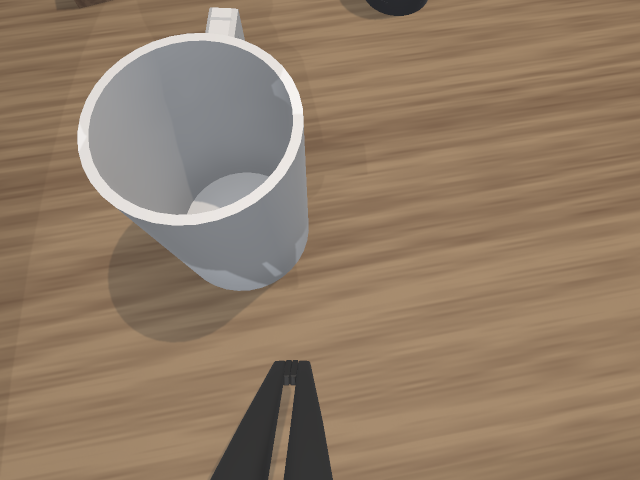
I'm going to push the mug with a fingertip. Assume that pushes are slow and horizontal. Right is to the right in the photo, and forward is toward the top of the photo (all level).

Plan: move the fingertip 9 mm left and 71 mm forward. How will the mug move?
It slides, and turns counterclockwise by about 15° (seen from above).

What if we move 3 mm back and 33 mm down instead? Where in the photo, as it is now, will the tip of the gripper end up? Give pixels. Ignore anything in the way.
(295, 371)

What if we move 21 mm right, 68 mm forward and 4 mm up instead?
(340, 213)

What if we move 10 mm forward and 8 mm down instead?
(293, 341)
